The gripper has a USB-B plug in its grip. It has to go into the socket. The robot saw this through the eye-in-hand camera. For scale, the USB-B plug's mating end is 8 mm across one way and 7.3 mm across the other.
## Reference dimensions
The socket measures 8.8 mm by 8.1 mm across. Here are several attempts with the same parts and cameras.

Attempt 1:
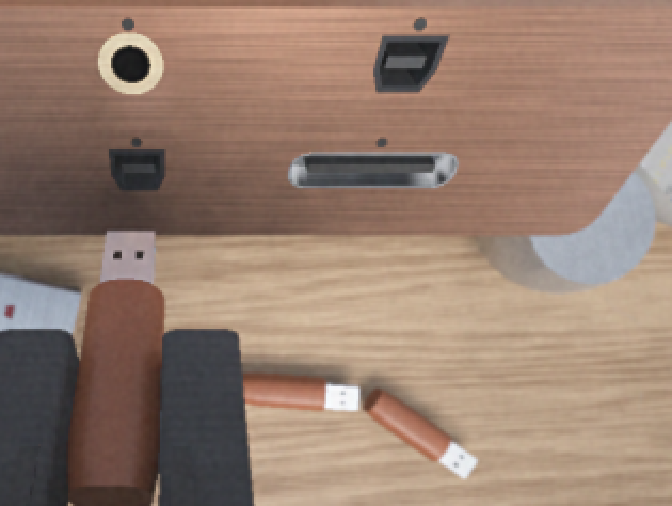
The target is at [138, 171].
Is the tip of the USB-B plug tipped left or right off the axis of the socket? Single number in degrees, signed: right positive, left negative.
0

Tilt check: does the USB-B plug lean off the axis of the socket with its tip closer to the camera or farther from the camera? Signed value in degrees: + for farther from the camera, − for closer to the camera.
0

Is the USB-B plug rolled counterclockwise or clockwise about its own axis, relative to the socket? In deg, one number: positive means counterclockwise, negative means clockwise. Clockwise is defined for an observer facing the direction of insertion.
0

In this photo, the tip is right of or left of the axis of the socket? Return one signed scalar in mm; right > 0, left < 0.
0.0
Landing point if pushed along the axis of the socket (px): [138, 171]

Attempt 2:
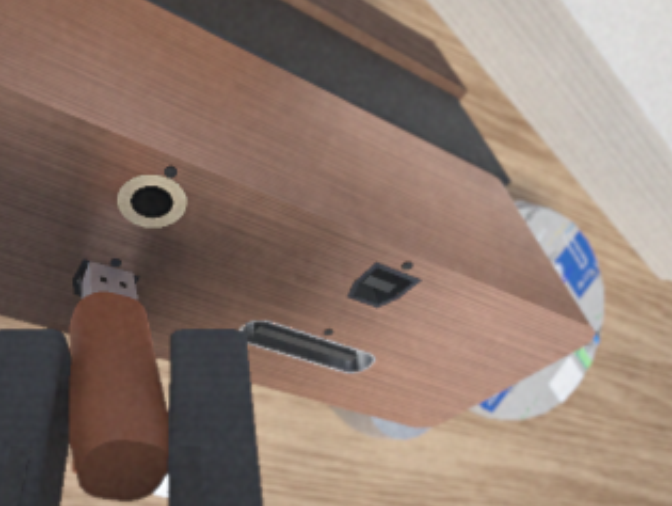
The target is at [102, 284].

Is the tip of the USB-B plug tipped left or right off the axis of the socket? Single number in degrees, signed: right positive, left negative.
-6

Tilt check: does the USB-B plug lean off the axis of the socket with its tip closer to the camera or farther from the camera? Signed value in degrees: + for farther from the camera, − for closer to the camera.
21

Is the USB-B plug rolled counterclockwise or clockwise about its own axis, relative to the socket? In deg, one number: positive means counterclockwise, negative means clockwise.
2

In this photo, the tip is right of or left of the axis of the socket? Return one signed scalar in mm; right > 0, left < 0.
0.4
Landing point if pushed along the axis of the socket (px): [105, 277]

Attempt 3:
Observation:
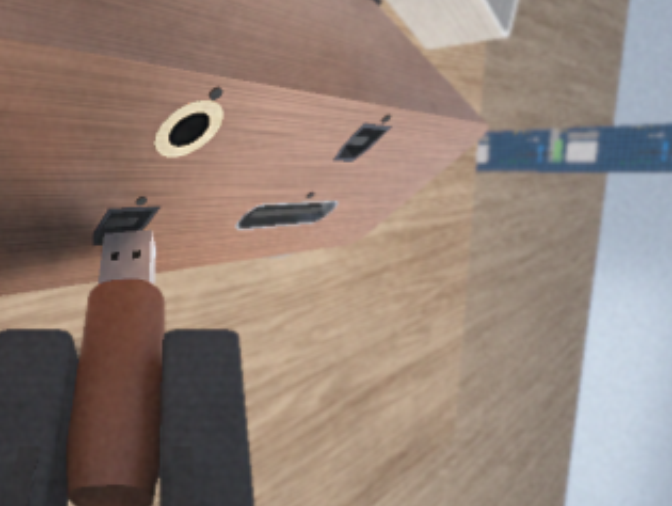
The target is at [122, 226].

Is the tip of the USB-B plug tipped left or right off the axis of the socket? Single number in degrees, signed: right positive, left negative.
22

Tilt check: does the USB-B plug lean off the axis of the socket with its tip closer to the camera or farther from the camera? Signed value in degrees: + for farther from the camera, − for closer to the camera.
23

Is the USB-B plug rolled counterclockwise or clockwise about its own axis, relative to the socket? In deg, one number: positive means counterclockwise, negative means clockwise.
36
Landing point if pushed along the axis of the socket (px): [125, 233]

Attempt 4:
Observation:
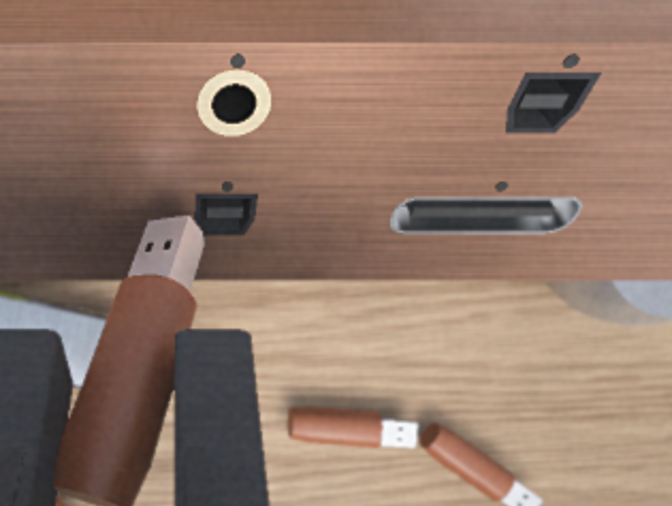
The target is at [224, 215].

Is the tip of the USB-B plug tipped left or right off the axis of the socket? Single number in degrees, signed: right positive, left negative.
16

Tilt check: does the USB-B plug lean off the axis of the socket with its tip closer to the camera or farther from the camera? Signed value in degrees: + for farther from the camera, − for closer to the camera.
-11

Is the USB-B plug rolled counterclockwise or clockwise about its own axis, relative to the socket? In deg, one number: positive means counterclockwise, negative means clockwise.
30

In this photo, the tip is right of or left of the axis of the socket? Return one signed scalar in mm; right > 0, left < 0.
-7.8
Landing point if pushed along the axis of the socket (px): [179, 200]

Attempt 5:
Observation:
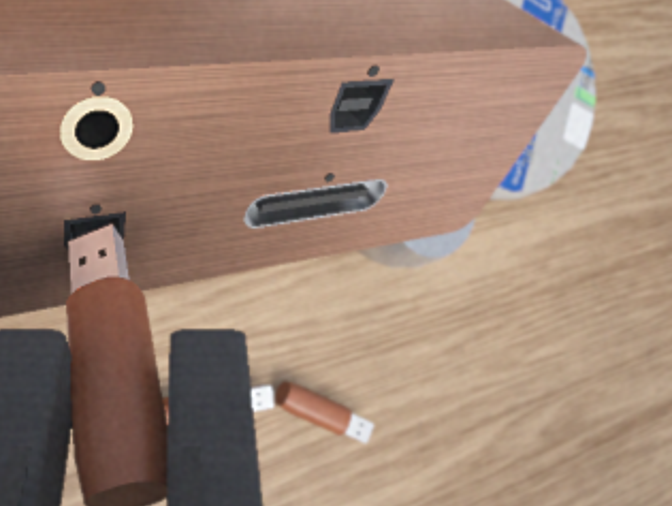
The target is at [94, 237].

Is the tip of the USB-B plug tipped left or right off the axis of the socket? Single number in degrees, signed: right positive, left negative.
9

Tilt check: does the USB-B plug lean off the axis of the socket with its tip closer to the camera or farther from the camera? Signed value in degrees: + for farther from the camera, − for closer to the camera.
2

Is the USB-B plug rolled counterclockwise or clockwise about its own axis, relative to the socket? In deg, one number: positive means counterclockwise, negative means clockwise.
28
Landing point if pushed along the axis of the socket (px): [94, 230]

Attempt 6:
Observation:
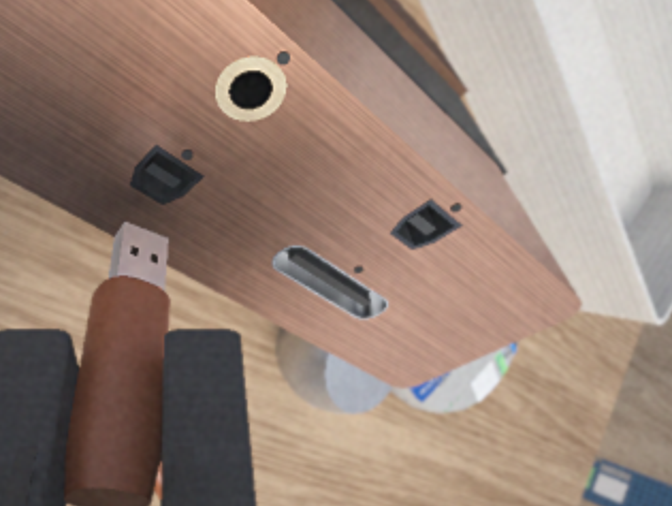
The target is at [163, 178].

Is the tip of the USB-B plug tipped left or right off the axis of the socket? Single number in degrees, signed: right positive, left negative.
1

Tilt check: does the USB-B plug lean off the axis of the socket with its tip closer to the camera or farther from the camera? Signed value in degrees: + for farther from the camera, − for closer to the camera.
-2

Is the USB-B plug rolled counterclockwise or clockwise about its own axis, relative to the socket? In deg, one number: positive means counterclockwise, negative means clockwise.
10

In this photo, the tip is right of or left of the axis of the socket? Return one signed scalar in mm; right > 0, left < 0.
-3.7
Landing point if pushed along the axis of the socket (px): [141, 199]

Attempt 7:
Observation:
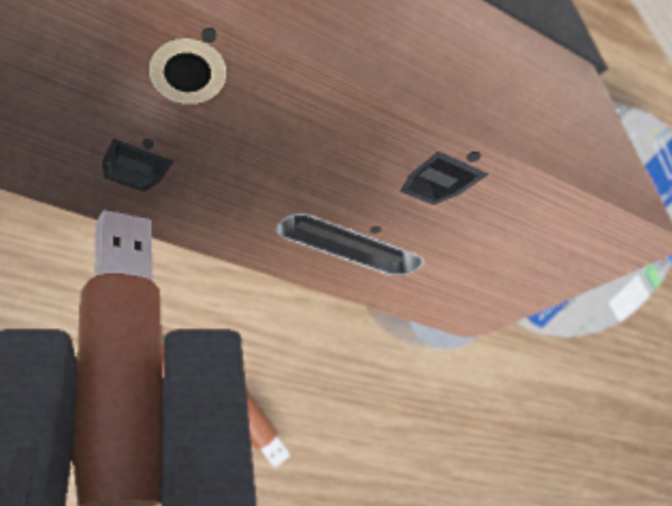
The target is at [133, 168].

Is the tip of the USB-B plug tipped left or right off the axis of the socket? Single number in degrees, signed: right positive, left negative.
-8

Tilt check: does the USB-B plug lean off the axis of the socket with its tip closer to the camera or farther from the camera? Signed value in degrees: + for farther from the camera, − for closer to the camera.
-1

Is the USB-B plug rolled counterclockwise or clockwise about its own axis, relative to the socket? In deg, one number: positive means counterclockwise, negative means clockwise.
1

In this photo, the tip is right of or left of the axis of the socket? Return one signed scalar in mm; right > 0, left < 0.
-0.6
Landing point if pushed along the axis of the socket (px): [129, 175]

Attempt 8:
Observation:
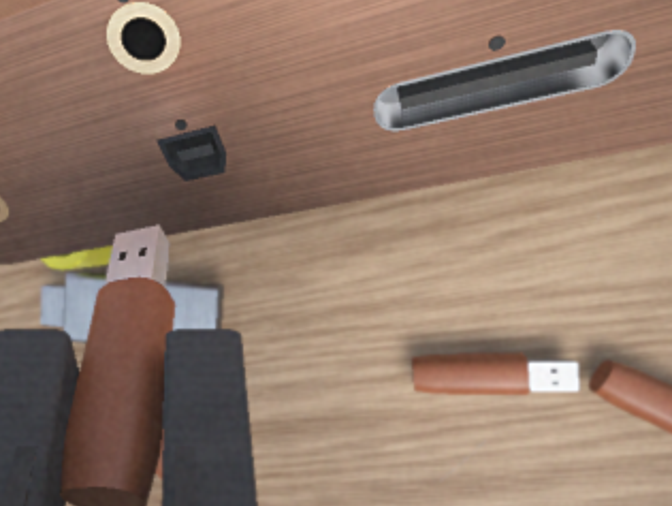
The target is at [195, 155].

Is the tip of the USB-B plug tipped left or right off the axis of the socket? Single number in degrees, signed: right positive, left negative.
-2

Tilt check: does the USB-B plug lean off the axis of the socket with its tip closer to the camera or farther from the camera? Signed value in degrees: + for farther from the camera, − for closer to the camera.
1

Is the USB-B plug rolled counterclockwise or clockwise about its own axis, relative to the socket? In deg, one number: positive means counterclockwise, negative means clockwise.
-1

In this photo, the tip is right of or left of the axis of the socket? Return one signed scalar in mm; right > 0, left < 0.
-5.6
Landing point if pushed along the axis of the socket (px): [157, 187]
